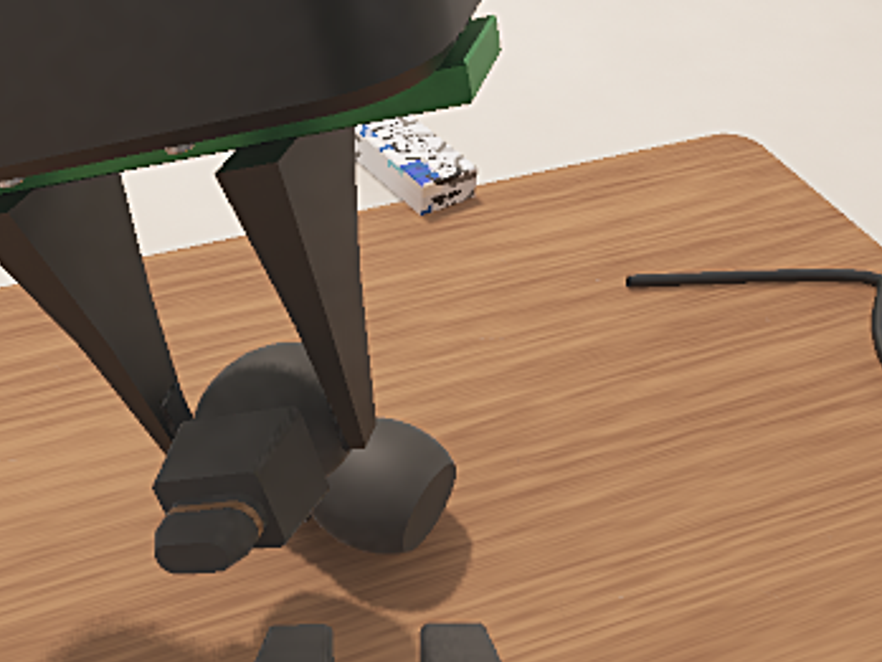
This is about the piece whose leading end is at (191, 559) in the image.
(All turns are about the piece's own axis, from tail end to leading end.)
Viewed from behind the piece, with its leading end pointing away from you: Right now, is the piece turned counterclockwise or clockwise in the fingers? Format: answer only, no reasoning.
clockwise
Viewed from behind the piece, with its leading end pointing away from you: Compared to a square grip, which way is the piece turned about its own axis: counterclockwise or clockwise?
clockwise
